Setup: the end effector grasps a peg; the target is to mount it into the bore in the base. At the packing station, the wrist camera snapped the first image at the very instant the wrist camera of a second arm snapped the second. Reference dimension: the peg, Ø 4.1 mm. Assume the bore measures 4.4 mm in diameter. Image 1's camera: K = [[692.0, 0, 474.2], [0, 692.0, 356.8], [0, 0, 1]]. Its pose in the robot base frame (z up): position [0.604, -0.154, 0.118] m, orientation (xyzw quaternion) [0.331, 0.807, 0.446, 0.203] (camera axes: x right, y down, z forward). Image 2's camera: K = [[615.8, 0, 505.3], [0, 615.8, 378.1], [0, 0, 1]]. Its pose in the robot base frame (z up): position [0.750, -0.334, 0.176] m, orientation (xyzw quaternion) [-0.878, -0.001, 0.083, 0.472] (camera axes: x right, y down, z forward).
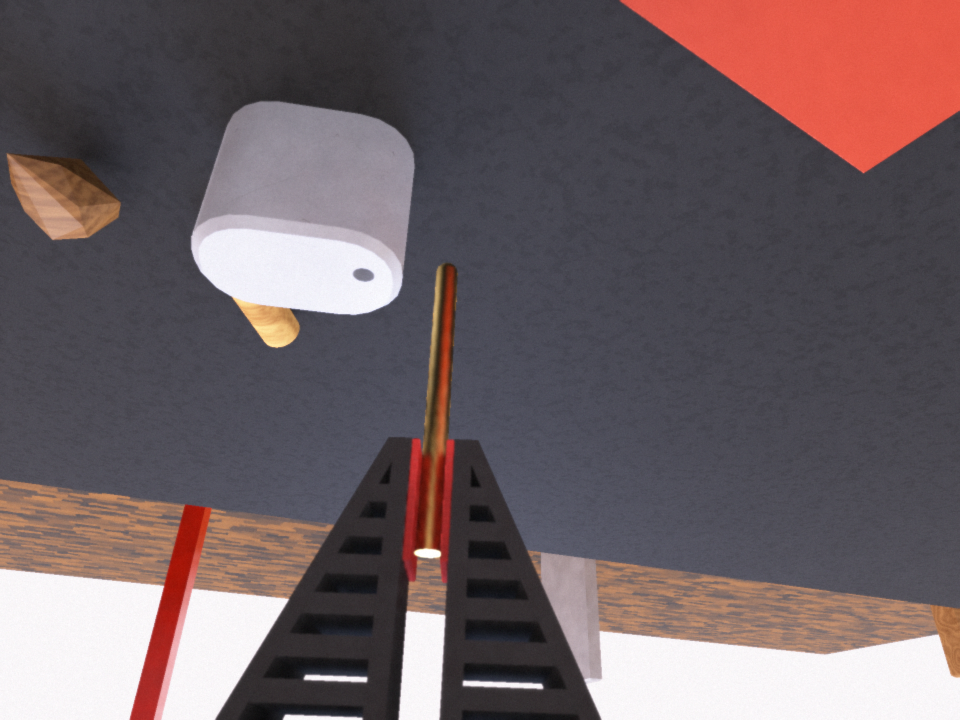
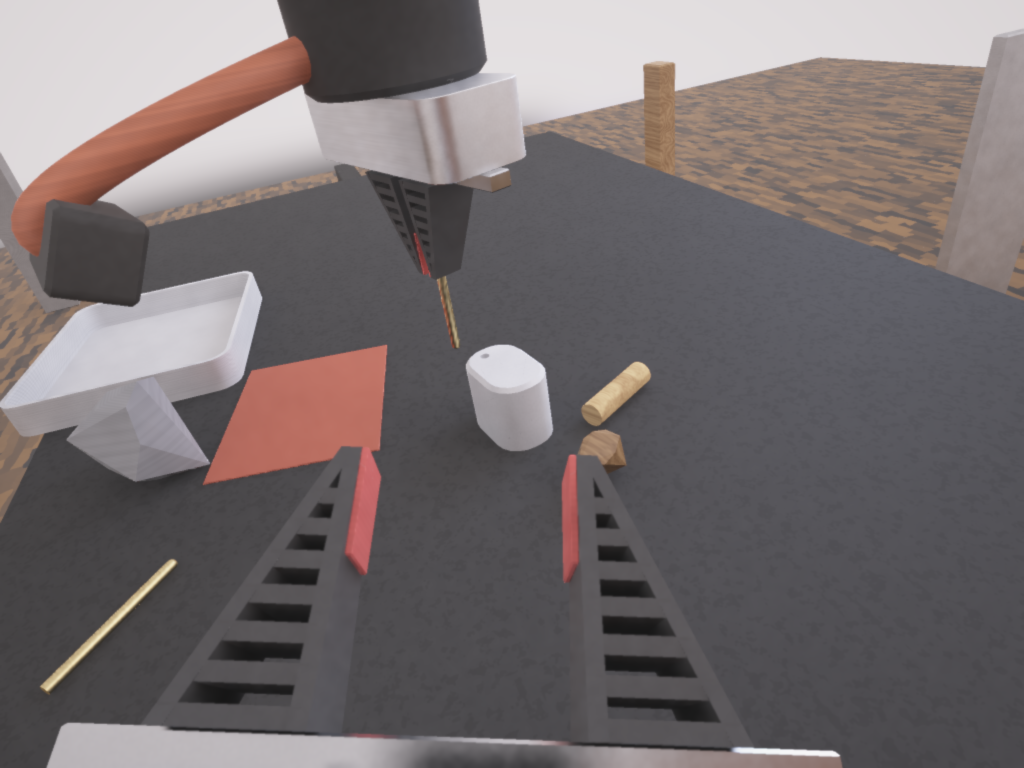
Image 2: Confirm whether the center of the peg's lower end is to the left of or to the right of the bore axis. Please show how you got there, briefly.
Tip at [456, 348], bore at [484, 356]
Gap along the axis ≈ 0.1 mm
Pushed straight in, it lands at [456, 348]
Its miss has a component of 26.0 px left
Scale that way ≈ 2.14 px/mm
Offset = 26.0 / 2.14 = 12.1 mm
So: Left
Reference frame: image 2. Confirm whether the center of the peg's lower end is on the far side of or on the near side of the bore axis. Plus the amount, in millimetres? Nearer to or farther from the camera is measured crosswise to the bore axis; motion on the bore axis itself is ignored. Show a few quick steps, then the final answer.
Image 2: tip at [456, 348], bore at [484, 356]
Image 1: tip at [447, 265], bore at [363, 275]
Let g be the gap along the axis, d the offset away from image 2's camera, and s the offset to the right in image 2
s ≈ -12.2 mm
In image 2 it looks 6.3 mm out along the axis: 0.86 g + 0.5 d + 0.01 s = 6.3
In image 1 it looks 15.6 mm across the axis (right is positive): 0.95 d - 0.31 s = 15.6
Solving: g = 0.2 mm, d = 12.4 mm
So: Far side, 12.4 mm
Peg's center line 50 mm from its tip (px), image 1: [430, 515]
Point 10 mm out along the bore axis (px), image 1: [357, 316]
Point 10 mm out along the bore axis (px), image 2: [481, 337]
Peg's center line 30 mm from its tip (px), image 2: [444, 290]
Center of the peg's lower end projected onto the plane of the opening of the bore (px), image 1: [447, 264]
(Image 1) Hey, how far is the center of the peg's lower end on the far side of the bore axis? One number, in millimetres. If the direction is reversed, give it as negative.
-6.5
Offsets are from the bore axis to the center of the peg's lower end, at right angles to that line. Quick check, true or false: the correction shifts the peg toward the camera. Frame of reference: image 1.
False
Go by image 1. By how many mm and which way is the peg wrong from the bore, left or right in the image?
16.1 mm right
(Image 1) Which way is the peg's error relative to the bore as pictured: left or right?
Right
